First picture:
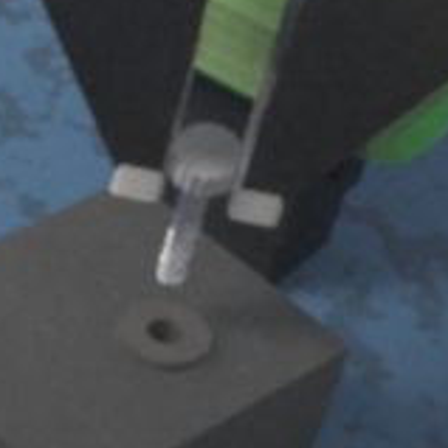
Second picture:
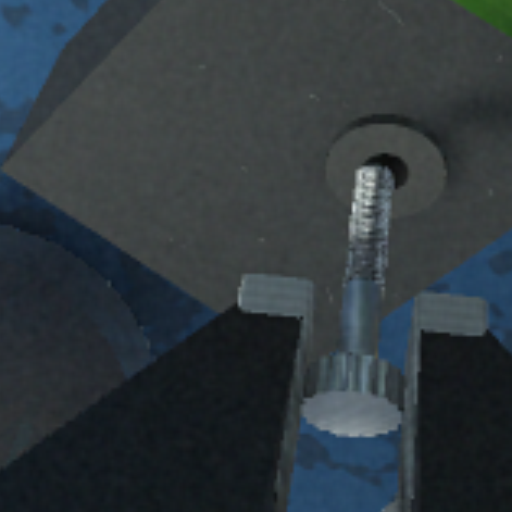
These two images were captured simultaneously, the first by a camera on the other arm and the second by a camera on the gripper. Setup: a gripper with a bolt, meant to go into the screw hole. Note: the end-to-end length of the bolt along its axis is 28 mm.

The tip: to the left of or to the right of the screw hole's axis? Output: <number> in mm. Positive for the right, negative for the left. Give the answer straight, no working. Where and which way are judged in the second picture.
-1.1
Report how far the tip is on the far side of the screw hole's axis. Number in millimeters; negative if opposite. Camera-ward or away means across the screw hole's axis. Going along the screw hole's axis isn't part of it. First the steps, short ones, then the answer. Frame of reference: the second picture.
The second picture: tip at [374, 175], screw hole at [385, 172]
The first picture: tip at [170, 274], screw hole at [164, 331]
Let g be the gap along the axis, d the offset away from the second picture's camera, and s the offset to the right in the second picture
s ≈ -1.1 mm
In the second picture it looks 0.4 mm out along the axis: 0.63 g + 0.78 d + 0.01 s = 0.4
In the first picture it looks 8.2 mm out along the axis: 0.76 g - 0.65 d + 0.04 s = 8.2
Solving: g = 6.7 mm, d = -4.9 mm
So: -4.9
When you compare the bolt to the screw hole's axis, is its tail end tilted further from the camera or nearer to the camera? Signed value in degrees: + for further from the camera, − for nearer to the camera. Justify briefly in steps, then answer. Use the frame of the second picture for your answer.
If it were straight, the bolt would be seen about 39° from end-on
It's seen about 52° from end-on
Its tail end leans 52 - 39 = 13° further from the camera, so its tip points nearer to the camera
So: 13
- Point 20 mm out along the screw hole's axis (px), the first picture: [194, 224]
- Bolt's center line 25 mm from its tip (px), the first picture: [204, 163]
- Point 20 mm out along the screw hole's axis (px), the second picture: [373, 298]
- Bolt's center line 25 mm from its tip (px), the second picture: [354, 389]
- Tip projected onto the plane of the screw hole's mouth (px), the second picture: [378, 137]
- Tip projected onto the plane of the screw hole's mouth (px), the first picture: [161, 308]
